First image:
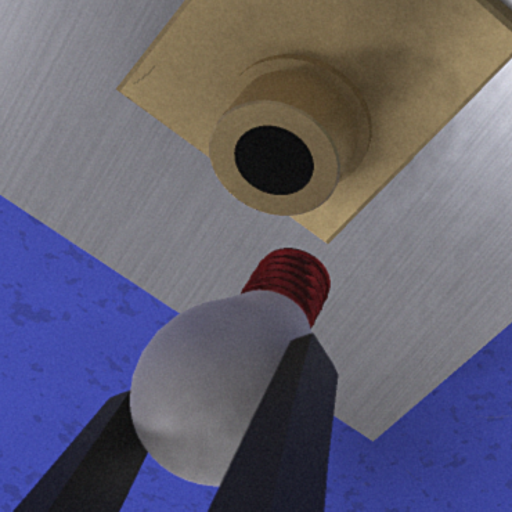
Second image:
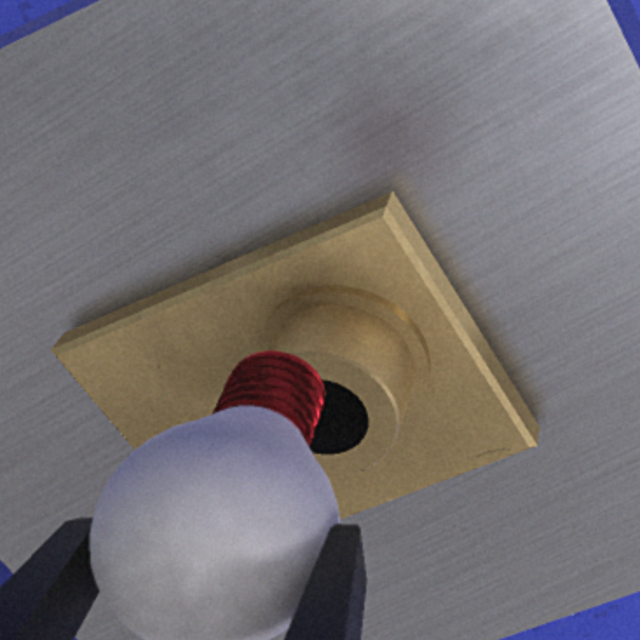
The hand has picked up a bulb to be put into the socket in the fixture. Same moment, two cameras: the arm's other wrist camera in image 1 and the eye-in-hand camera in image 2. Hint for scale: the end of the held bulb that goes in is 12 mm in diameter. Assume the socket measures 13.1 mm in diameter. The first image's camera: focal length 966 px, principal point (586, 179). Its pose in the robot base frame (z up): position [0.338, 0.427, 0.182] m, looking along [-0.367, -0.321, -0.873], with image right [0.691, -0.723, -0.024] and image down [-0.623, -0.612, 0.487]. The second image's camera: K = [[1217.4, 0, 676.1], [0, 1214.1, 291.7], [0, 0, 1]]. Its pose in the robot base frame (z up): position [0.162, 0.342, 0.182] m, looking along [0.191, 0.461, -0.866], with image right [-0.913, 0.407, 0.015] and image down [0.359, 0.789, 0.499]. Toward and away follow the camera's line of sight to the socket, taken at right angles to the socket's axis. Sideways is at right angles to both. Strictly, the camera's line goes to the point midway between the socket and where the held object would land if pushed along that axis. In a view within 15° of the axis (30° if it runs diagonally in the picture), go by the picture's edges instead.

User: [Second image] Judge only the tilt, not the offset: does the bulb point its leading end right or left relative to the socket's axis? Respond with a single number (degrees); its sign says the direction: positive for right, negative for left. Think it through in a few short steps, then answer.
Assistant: Leading end at (278, 387)
30 mm back along its center line: (210, 556)
If it were straight, that would be at (200, 552)
The difference has a component of 10.9 px right
At about 10.07 px/mm, that's 10.9 / 10.07 = 1.1 mm
Its tail end leans asin(1.1 / 30) = 2° that way, so its leading end points left
=> -2
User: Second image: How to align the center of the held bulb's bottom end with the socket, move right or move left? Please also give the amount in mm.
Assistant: 6.6 mm right
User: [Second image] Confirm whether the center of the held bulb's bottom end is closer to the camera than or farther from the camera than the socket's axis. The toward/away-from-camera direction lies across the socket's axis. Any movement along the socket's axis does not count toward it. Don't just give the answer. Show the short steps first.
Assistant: The second image: leading end at (278, 387), socket at (321, 417)
The first image: leading end at (295, 277), socket at (274, 161)
Let g be the gap along the axis, d the offset away from the second image's camera, and s the offset to the right in the second image
s ≈ -6.6 mm
In the second image it looks -1.7 mm out along the axis: 0.62 g + 0.78 d + 0.02 s = -1.7
In the first image it looks 14.0 mm out along the axis: 0.55 g - 0.71 d + 0.43 s = 14.0
Solving: g = 13.8 mm, d = -13.0 mm
=> Closer
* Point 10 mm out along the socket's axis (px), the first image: (254, 191)
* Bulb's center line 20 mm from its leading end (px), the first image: (249, 358)
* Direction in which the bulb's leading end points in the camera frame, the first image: [0.06, -0.48, 0.87]
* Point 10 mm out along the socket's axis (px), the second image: (303, 461)
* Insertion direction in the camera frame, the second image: [-0.01, -0.50, 0.87]
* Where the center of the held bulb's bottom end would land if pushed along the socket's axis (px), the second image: (305, 329)
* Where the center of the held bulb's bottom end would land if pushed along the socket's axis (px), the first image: (318, 230)
